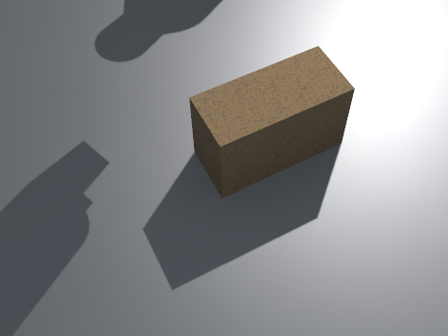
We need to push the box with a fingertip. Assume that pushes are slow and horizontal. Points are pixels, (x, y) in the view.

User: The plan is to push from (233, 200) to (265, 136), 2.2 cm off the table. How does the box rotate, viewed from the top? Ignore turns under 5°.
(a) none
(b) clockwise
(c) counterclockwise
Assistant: b
